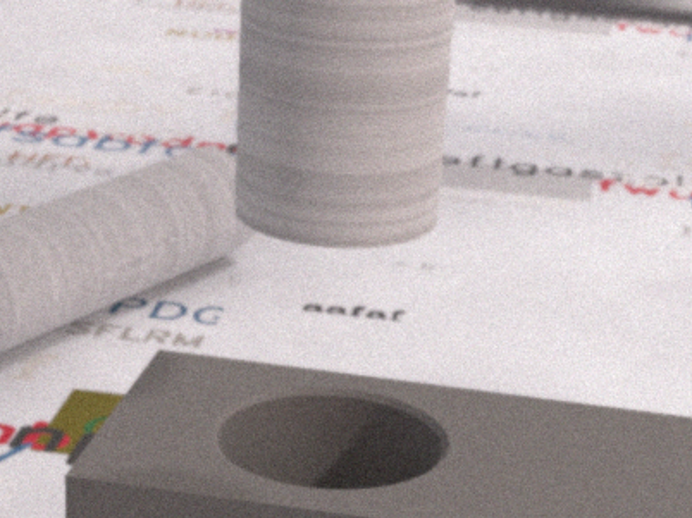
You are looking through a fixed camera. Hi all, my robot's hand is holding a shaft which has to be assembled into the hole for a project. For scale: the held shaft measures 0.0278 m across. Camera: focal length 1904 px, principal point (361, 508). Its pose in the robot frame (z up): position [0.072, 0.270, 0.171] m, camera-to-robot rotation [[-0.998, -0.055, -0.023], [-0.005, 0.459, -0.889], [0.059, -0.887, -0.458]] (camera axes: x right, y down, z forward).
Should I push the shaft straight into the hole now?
Yes. It's lined up and straight, so push it straight in.

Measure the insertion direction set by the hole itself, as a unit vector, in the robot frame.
[0.00, 0.00, -1.00]

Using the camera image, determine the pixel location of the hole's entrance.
(330, 435)

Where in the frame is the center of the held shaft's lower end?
(336, 213)

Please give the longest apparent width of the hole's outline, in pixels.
225 px

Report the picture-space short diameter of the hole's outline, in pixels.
96 px

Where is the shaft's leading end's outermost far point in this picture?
(338, 182)

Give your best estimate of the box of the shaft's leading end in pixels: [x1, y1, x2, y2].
[235, 182, 437, 248]

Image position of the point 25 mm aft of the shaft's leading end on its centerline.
(346, 30)

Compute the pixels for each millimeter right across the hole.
6.9

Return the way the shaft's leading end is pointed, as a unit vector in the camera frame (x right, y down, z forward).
[-0.06, 0.89, 0.46]

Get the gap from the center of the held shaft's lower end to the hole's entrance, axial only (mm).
33.3 mm

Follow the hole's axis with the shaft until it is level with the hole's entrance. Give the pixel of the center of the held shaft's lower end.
(323, 434)

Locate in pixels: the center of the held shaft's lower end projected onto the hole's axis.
(343, 214)
